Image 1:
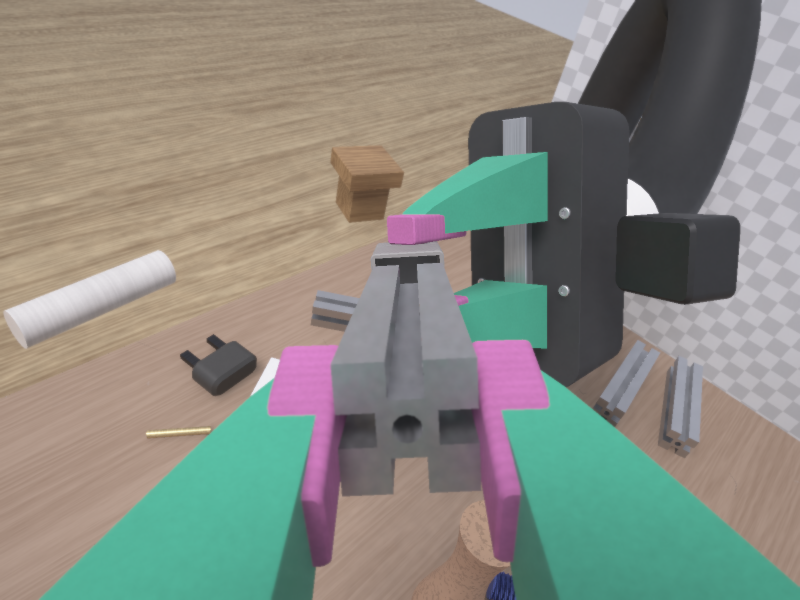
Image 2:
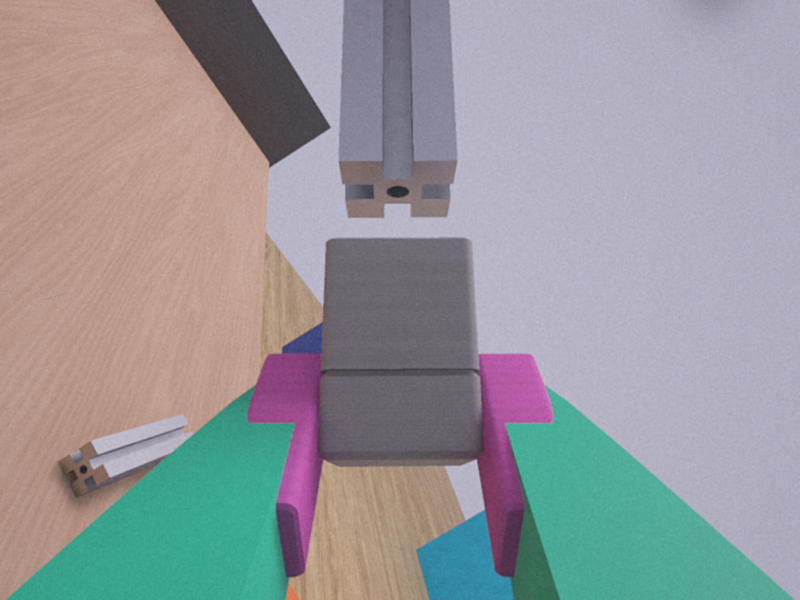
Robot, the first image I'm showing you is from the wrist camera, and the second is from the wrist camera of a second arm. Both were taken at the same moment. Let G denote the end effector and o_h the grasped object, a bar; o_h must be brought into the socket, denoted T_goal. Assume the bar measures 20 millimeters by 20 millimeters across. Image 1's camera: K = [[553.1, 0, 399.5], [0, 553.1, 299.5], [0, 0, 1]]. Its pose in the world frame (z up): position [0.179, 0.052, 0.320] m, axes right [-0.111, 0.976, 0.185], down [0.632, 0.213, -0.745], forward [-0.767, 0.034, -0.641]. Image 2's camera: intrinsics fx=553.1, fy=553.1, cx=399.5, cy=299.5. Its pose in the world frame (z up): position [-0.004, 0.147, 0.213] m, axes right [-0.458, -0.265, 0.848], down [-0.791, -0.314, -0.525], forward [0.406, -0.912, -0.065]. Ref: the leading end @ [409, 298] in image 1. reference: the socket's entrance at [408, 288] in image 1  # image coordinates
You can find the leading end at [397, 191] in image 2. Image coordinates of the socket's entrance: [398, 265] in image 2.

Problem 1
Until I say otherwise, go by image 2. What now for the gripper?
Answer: It's lined up and straight, so slide it straight in.

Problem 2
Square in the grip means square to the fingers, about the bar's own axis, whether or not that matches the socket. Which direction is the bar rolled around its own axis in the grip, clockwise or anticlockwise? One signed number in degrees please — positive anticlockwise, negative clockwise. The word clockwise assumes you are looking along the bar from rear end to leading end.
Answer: 1.6
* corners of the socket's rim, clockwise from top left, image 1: [374, 258], [439, 255], [442, 317], [379, 321]
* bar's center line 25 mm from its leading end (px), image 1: [409, 318]
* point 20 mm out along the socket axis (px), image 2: [397, 166]
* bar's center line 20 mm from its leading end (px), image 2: [397, 102]
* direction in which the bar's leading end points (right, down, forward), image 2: [0.01, 0.94, -0.34]
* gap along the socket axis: 14.6 mm
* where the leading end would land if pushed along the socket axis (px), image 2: [398, 264]
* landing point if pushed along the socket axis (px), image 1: [409, 288]

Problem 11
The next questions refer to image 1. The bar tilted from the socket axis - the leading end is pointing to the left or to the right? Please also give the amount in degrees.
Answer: 0.5° right

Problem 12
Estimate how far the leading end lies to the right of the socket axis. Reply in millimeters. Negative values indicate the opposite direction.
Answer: 0.2
